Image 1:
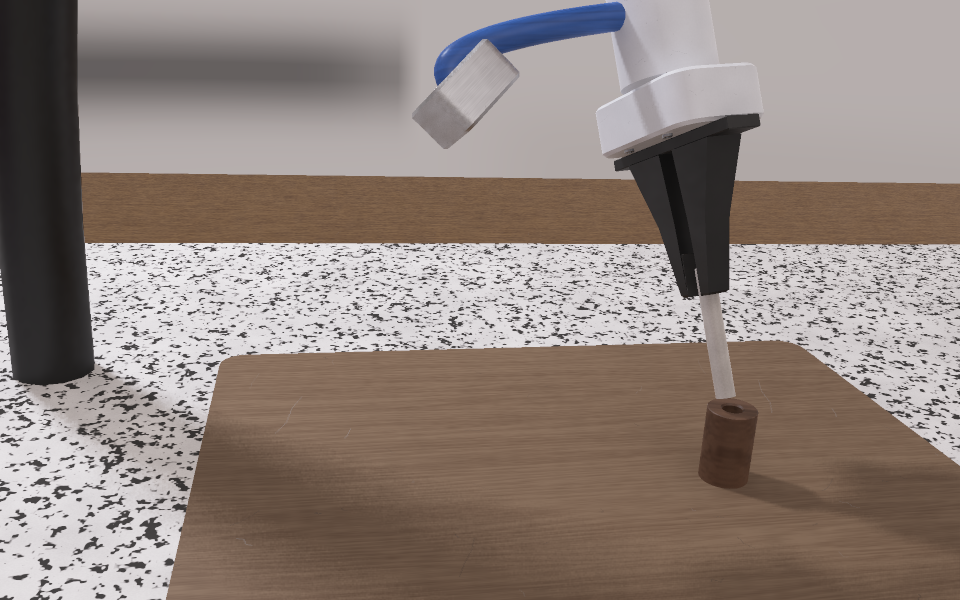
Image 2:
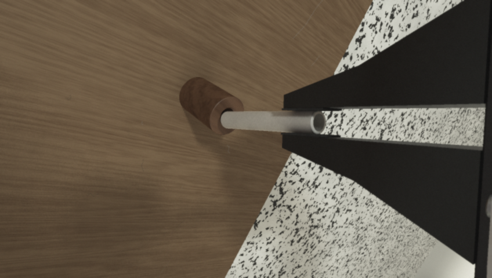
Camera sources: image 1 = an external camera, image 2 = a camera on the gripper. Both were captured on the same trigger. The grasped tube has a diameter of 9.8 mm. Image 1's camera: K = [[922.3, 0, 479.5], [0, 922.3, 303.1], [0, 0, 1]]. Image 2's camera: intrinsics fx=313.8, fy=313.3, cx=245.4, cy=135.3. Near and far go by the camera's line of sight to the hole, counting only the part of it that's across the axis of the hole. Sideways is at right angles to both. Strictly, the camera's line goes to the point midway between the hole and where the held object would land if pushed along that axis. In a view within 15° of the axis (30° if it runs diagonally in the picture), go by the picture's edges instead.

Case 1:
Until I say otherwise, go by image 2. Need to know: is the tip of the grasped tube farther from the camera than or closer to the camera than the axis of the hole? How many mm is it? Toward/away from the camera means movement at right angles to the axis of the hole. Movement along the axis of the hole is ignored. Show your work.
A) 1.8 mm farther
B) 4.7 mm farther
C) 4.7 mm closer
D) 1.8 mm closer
Image 2: tip at (227, 119), hole at (227, 116)
Image 1: tip at (725, 397), hole at (732, 408)
Let g be the gap along the axis, d the offset away from image 2's camera, and s the offset downward in image 2
s ≈ 1.7 mm
In image 2 it looks 1.1 mm out along the axis: 0.68 g + 0.73 d = 1.1
In image 1 it looks -4.0 mm across the axis (right is positive): 0.96 d + 0.28 s = -4.0
Solving: g = 6.6 mm, d = -4.7 mm
Final answer: C
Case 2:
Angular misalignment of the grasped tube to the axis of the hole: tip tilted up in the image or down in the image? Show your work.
Tip at (227, 119)
50 mm back along its center line: (291, 121)
If it were straight, that would be at (287, 161)
The difference has a component of 34.1 px up in the image
At about 2.16 px/mm, that's 34.1 / 2.16 = 15.8 mm
Its rear end leans asin(15.8 / 50) = 18° that way, so its tip points down in the image
Final answer: Down
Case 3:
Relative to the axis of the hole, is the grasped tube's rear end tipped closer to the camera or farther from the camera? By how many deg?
Closer, 13°
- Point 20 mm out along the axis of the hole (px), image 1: (737, 371)
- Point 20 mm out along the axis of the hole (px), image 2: (248, 130)
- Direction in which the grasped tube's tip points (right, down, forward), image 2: [-0.62, -0.06, 0.78]
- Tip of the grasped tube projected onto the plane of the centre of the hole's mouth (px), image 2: (221, 115)
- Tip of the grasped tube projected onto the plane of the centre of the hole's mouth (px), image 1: (724, 409)
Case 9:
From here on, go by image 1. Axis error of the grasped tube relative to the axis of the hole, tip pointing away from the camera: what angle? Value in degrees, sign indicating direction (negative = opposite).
-15
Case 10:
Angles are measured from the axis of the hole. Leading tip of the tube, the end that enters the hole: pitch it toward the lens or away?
Away
